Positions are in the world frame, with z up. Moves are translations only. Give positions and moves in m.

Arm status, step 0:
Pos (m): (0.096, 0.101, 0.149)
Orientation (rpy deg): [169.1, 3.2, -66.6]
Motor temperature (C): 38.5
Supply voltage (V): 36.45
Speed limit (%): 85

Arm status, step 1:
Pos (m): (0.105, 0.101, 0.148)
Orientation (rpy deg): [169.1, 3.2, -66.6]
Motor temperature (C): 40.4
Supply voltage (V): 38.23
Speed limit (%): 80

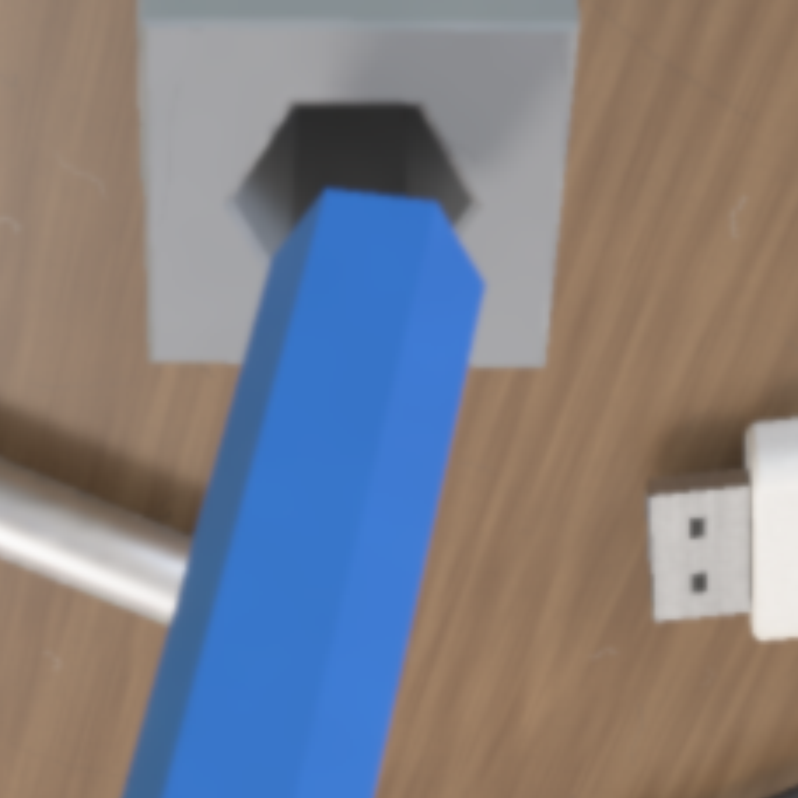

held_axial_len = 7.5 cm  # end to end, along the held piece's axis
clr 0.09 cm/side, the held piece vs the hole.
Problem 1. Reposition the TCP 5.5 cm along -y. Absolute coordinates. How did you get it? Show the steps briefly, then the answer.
Now at (0.105, 0.101, 0.148)
Move by (0.000, -0.055, 0.000)
x: 0.105 + 0.000 = 0.105
y: 0.101 - 0.055 = 0.046
z: 0.148 + 0.000 = 0.148
=> (0.105, 0.046, 0.148)
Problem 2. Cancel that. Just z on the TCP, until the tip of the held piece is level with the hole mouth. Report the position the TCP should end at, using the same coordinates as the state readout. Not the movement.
(0.105, 0.101, 0.138)
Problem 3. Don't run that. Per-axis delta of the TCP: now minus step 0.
(0.009, 0.000, -0.001)
